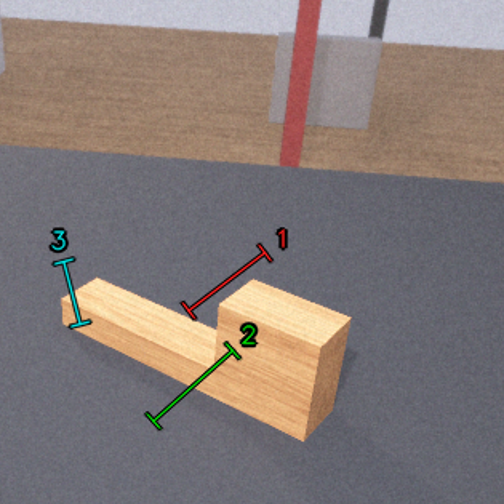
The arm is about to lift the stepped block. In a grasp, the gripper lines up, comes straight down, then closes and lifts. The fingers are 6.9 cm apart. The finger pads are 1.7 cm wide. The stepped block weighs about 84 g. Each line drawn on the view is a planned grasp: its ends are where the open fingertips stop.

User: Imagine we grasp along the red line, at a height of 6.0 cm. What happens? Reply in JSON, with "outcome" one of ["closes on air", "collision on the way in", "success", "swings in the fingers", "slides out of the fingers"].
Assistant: {"outcome": "closes on air"}
